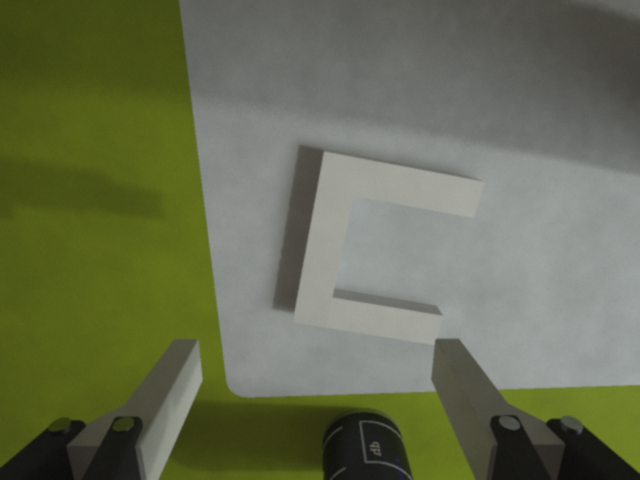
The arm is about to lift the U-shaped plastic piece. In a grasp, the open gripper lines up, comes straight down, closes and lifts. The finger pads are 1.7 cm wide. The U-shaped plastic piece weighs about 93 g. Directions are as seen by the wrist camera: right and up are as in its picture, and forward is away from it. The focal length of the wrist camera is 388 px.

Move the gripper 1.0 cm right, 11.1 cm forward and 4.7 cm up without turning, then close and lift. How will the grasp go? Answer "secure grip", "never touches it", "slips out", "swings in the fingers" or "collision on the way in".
never touches it

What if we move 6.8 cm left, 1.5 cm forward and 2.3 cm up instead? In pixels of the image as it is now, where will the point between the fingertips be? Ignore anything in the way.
[142, 289]

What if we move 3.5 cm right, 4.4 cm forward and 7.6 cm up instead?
[393, 168]

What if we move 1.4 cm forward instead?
[317, 348]

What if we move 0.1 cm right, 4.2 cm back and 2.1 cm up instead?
[320, 328]

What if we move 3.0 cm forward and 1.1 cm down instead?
[317, 364]

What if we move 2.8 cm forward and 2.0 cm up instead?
[317, 293]

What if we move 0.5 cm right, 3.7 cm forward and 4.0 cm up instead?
[329, 245]

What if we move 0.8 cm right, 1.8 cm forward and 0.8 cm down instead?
[336, 366]
